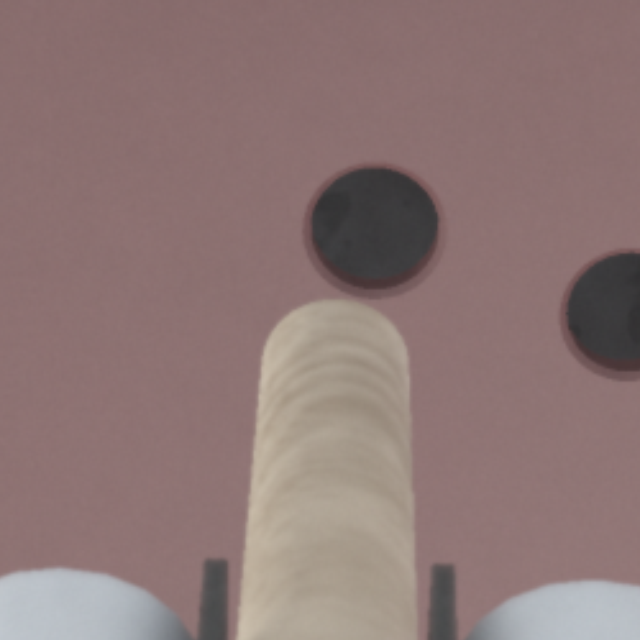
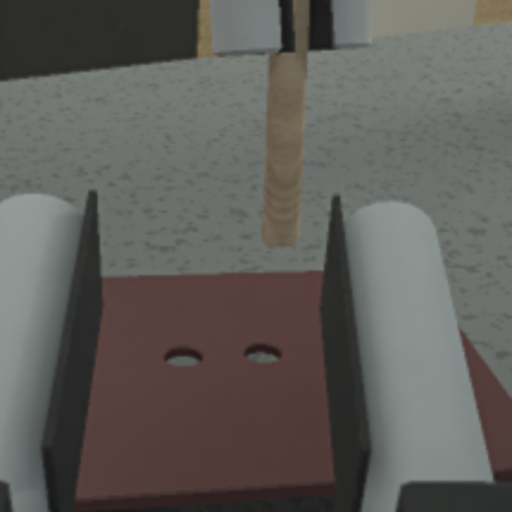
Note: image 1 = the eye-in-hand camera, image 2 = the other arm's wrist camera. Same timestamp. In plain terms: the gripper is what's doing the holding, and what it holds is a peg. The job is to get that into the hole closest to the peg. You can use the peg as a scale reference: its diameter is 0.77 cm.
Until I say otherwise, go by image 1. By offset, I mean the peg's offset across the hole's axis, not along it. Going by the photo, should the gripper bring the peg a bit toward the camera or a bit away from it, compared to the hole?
A bit away from the camera, 1.0 mm.
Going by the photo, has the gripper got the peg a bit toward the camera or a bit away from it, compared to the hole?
A bit toward the camera, 1.0 mm.
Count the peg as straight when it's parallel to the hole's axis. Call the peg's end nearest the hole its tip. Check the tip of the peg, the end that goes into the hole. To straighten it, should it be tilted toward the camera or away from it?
Away from it
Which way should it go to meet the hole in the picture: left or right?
Right
